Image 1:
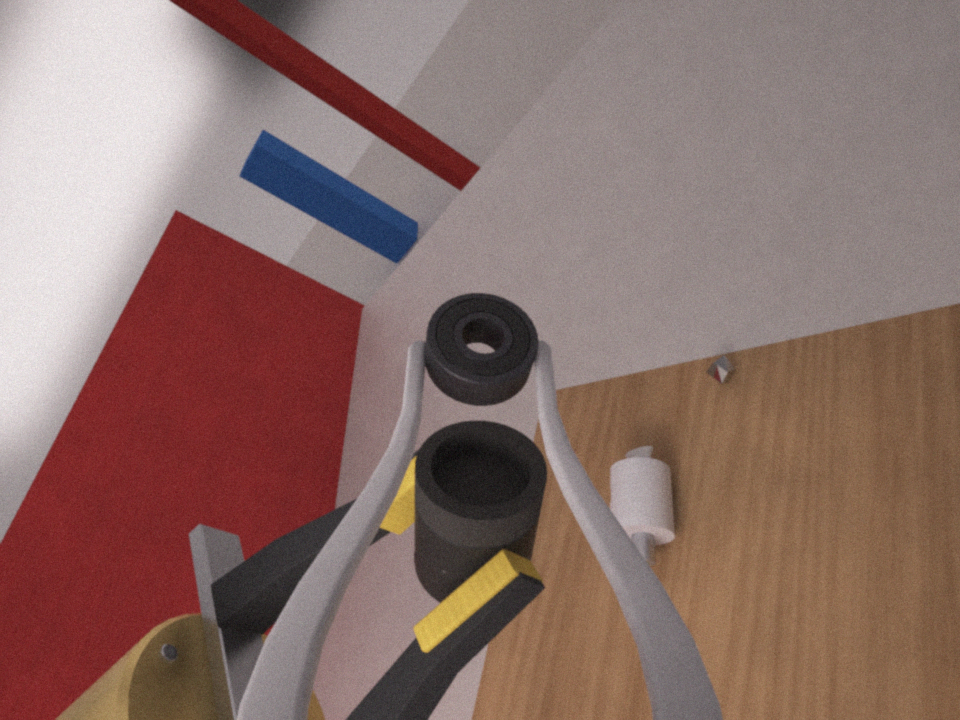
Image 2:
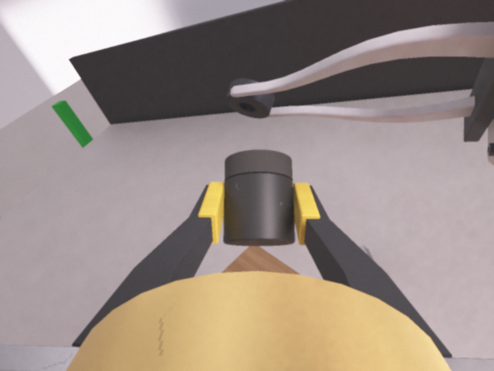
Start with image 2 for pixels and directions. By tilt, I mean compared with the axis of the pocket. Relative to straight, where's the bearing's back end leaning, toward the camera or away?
It's leaning toward the camera.
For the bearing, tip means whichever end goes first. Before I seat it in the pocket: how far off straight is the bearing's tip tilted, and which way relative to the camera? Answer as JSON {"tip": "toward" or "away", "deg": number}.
{"tip": "away", "deg": 5}
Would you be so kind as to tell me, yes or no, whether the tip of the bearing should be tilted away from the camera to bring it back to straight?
No
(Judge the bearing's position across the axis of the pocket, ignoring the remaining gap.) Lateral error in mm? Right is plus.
-4.8 mm
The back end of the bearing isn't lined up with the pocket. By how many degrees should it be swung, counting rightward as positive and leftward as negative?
-17°
